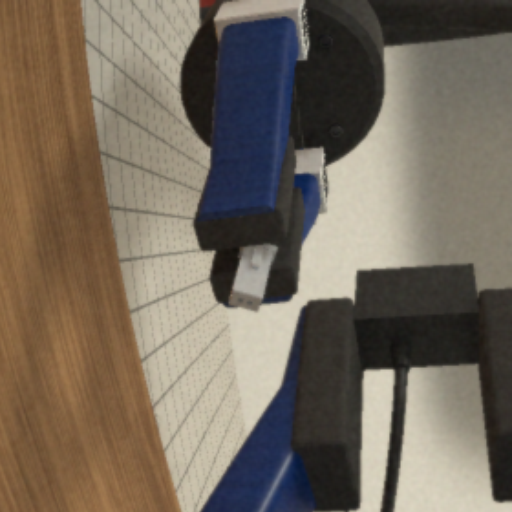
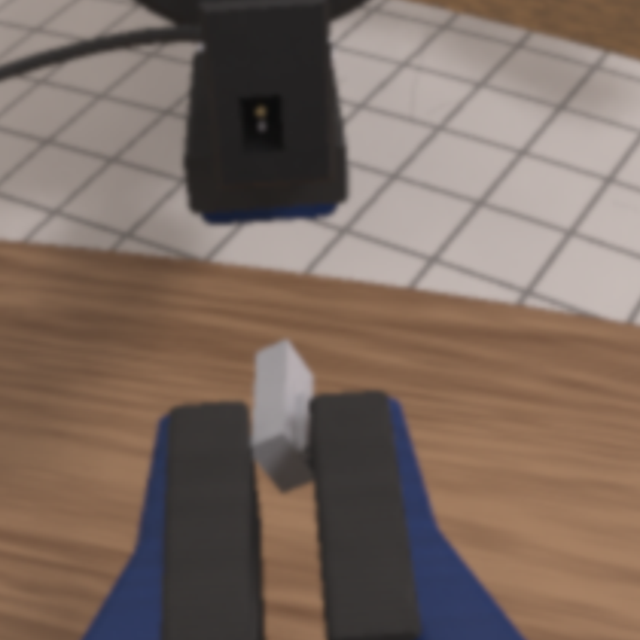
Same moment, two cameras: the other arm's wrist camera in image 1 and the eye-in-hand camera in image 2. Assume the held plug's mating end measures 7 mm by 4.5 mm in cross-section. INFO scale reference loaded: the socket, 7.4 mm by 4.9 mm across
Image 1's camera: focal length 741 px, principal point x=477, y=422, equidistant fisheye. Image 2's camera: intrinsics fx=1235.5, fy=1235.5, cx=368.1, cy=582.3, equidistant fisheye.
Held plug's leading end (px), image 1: x=245, y=301
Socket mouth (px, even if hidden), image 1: x=400, y=295
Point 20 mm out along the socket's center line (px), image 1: x=400, y=240
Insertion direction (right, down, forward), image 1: [0.08, 0.77, -0.63]
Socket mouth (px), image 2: x=261, y=124
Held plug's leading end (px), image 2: x=285, y=363
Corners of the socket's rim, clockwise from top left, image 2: x=238, y=97, x=280, y=94, x=284, y=150, x=243, y=153
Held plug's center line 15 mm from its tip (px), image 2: x=283, y=436
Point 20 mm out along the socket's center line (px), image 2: x=264, y=207
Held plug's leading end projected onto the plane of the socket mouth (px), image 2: x=284, y=358
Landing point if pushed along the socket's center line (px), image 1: x=244, y=304

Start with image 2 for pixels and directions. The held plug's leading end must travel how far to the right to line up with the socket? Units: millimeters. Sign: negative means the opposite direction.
-2

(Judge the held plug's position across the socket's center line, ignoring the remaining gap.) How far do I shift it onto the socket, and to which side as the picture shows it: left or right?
2 mm to the left

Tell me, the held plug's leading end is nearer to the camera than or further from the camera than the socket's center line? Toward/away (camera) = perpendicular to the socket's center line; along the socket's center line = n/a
Further

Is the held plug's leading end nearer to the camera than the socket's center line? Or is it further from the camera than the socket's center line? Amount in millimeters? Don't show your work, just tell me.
34 mm further

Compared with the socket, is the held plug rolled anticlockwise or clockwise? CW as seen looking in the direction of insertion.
Anticlockwise

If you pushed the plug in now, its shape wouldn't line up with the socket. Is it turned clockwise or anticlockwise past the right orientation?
It's turned anticlockwise past it.

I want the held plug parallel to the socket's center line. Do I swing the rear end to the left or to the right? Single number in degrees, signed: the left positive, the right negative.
-3

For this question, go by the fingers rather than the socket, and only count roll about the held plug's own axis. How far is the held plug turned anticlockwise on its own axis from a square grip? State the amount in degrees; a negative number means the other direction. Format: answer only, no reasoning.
26
